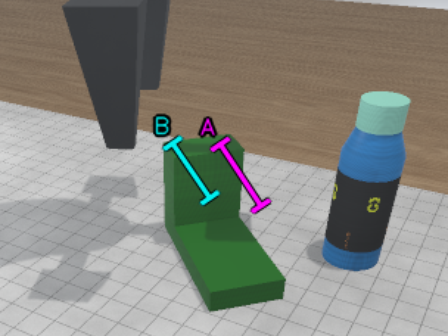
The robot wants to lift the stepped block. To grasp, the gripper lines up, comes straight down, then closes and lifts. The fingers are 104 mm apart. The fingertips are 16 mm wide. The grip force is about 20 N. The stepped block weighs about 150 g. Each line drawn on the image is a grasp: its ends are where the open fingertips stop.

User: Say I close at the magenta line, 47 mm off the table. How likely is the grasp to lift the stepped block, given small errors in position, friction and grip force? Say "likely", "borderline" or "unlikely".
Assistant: likely
